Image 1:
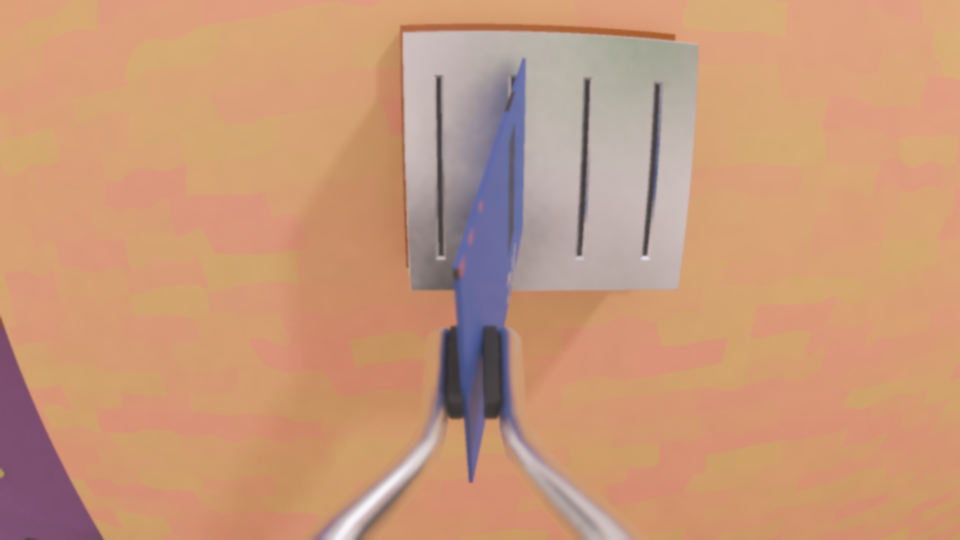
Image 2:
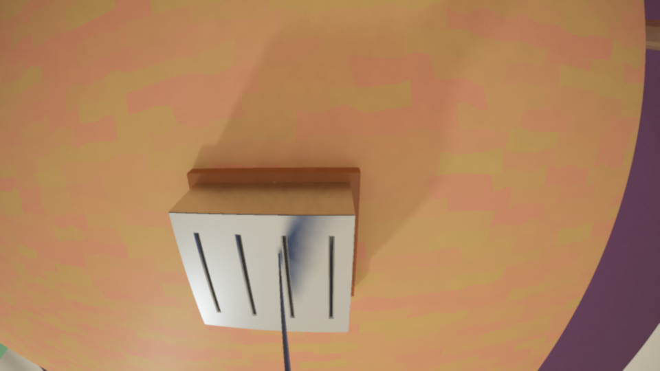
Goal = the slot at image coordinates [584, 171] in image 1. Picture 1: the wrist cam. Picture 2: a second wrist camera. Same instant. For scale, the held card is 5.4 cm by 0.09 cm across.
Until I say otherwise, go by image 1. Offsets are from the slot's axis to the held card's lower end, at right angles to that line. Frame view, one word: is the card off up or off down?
up
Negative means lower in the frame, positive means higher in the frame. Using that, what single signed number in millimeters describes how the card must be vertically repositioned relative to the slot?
-7 mm
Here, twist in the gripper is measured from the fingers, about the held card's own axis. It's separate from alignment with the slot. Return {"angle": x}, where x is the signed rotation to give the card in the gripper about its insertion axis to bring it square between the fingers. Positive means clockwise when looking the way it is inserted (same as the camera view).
{"angle": 1.7}
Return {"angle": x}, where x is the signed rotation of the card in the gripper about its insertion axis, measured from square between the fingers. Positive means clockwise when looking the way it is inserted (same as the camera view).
{"angle": -1.7}
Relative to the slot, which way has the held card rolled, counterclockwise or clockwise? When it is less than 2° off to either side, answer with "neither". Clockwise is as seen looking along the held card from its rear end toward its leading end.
neither
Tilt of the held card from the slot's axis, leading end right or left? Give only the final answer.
right
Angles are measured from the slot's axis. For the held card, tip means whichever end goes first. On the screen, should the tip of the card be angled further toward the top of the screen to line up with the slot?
No
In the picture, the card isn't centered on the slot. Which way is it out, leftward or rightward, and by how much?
Leftward, 20 mm
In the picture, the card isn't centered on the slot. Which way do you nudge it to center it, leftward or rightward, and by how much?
Rightward, 20 mm
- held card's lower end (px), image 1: (523, 150)
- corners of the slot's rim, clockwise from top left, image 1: (585, 82), (590, 82), (582, 255), (577, 255)
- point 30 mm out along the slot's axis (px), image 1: (608, 192)
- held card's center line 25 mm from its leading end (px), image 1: (512, 196)
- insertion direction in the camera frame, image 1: [0.00, -0.34, 0.94]
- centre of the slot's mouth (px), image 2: (246, 279)
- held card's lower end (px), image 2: (283, 303)
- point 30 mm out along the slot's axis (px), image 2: (232, 323)
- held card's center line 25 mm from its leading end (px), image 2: (285, 329)
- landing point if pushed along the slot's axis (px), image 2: (285, 291)
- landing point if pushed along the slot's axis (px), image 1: (520, 146)
